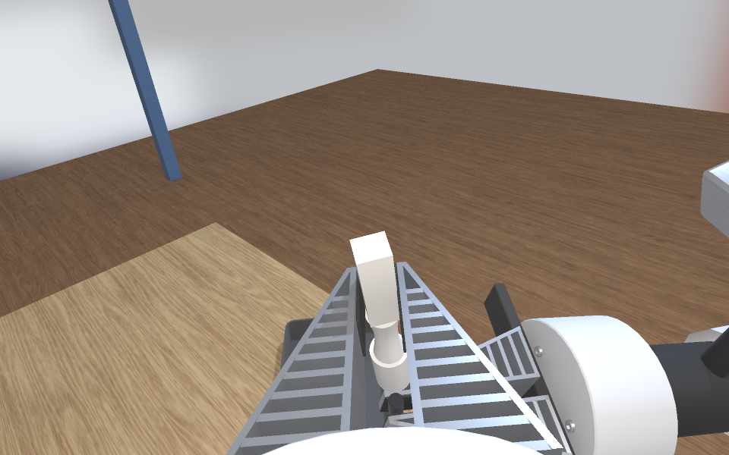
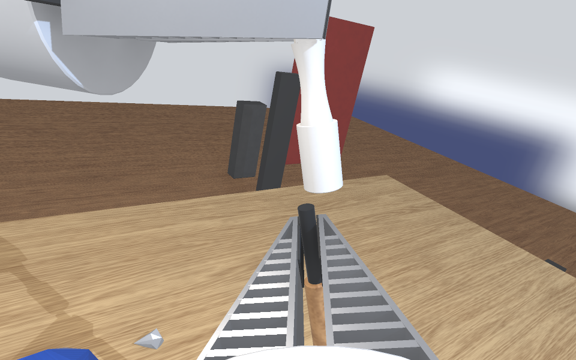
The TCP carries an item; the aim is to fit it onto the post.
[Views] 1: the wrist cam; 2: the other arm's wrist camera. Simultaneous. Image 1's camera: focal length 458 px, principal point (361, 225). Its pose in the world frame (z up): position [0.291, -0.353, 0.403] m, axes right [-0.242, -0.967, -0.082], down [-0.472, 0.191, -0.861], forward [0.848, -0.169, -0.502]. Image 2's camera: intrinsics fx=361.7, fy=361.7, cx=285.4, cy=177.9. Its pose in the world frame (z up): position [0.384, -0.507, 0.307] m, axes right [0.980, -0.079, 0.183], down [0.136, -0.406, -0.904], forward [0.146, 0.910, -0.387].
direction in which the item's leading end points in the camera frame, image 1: [0.12, 0.65, 0.75]
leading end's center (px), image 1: (393, 375)
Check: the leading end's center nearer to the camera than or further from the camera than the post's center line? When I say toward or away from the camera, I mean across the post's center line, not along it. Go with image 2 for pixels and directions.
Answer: nearer
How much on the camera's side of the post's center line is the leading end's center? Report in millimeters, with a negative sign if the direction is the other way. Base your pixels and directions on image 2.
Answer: 0.8
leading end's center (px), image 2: (323, 186)
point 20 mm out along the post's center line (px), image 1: (395, 381)
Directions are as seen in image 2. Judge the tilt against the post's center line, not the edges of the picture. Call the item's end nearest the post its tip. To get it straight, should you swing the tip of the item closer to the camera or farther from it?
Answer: farther
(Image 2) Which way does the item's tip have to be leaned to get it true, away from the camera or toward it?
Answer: Away
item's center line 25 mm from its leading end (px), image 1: (388, 347)
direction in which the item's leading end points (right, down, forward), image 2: [0.13, 0.95, 0.30]
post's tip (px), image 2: (305, 207)
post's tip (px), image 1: (395, 400)
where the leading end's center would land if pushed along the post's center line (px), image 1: (393, 382)
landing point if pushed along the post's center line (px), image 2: (325, 205)
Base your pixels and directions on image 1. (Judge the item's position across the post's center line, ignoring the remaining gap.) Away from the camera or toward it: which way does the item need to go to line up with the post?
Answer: toward
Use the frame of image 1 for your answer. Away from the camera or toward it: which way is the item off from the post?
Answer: away
